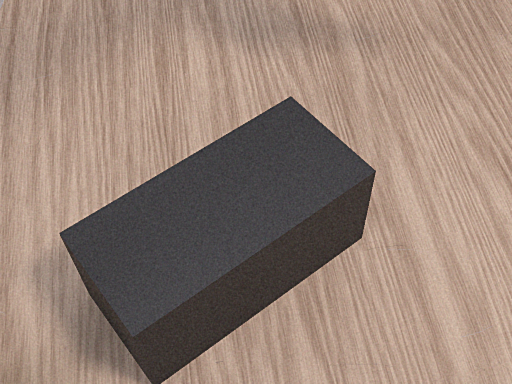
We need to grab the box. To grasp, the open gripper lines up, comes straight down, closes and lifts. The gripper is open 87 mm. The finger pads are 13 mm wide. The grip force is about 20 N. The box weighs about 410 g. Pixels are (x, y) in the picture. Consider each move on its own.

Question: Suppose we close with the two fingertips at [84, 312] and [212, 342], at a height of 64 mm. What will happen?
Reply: It slips out as the fingers close.

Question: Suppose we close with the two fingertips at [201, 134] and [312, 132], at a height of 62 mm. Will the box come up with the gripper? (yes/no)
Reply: no
